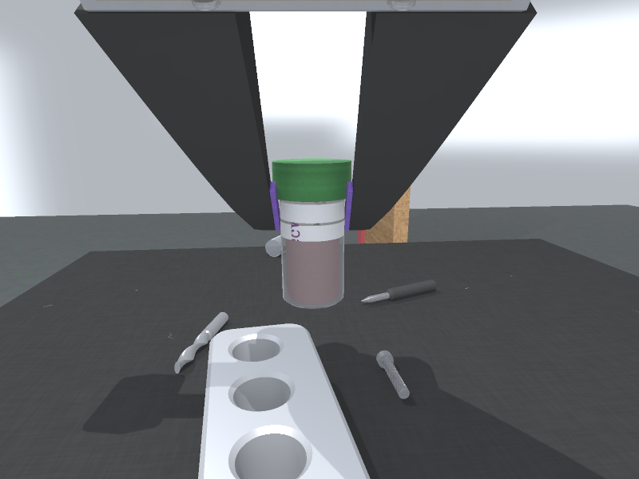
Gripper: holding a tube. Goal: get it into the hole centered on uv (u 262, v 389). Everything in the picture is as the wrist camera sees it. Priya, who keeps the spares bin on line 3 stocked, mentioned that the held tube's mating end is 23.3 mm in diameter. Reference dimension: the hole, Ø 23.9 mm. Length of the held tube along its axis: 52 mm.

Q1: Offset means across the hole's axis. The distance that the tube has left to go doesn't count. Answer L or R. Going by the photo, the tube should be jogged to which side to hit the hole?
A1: L

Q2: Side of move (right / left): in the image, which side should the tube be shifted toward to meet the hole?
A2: Left

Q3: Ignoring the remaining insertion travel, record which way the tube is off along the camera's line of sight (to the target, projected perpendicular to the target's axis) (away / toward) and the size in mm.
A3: Toward, 5.2 mm

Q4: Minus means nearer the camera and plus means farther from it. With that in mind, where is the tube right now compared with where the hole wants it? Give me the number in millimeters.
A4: -5.2 mm
